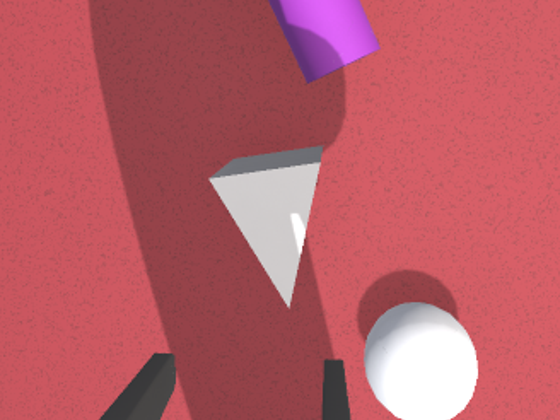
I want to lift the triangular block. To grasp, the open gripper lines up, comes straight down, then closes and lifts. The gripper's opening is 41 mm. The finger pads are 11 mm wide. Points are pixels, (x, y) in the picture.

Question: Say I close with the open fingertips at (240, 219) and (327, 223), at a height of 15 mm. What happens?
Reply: It's held firmly, and lifts cleanly.
